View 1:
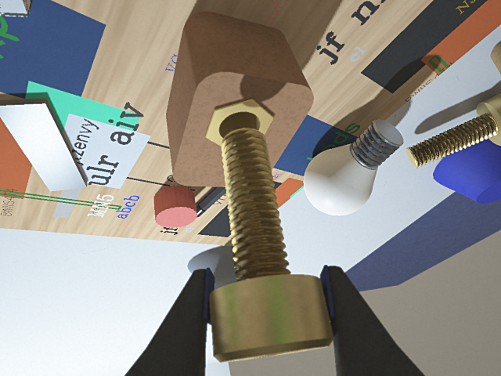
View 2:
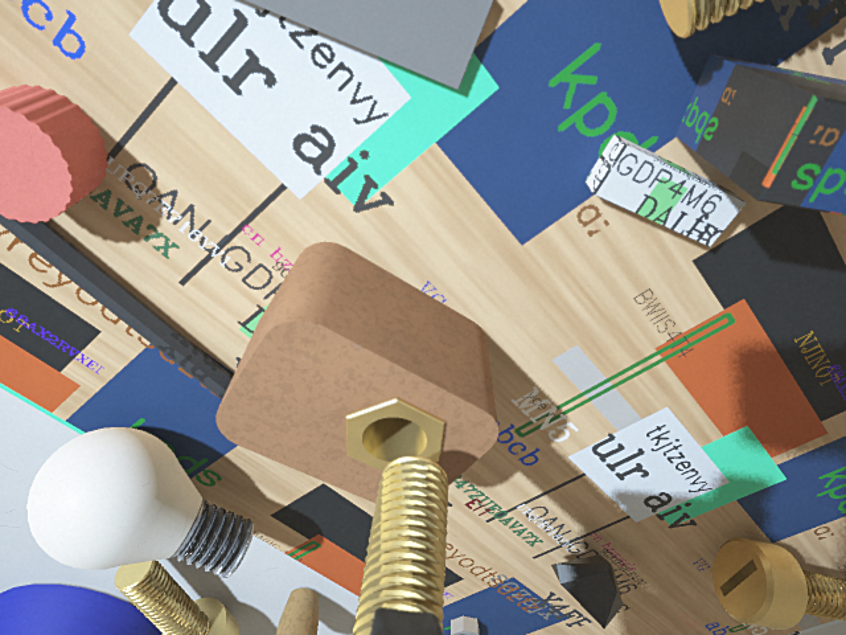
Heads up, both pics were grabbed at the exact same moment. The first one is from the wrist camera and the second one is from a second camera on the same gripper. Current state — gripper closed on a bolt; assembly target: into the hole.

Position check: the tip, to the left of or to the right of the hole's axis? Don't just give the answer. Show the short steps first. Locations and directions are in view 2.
Tip at (414,480), hole at (394,440)
Gap along the axis ≈ 14.7 mm
Pushed straight in, it lands at (416,441)
Its miss has a component of 21.7 px right
Scale that way ≈ 3.21 px/mm
Offset = 21.7 / 3.21 = 6.8 mm
=> Right
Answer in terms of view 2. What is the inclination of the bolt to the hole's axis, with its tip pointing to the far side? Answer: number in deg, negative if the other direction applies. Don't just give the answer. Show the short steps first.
Tip at (414,480)
30 mm back along its center line: (404,572)
If it were straight, that would be at (411,580)
The difference has a component of 7.4 px to the near side
At about 2.27 px/mm, that's 7.4 / 2.27 = 3.3 mm
Its rear end leans asin(3.3 / 30) = 6° that way, so its tip points to the far side
=> 6
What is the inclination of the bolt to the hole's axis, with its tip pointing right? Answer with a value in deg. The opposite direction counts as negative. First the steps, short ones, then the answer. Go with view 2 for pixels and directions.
Tip at (414,480)
30 mm back along its center line: (404,572)
If it were straight, that would be at (411,580)
The difference has a component of 7.2 px left
At about 4.13 px/mm, that's 7.2 / 4.13 = 1.7 mm
Its rear end leans asin(1.7 / 30) = 3° that way, so its tip points right
=> 3
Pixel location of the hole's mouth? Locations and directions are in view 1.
(239,127)
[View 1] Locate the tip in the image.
(243,141)
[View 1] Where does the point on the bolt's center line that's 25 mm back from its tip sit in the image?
(250,191)
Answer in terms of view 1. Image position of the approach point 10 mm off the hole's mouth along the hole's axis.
(244,143)
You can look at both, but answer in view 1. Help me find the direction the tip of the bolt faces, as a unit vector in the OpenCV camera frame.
[-0.13, -0.87, 0.48]
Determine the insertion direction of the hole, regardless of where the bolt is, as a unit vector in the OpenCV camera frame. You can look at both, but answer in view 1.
[-0.22, -0.81, 0.54]
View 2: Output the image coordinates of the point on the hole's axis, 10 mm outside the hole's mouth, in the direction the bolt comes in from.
(392,466)
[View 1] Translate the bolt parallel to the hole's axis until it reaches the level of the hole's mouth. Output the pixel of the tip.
(236,118)
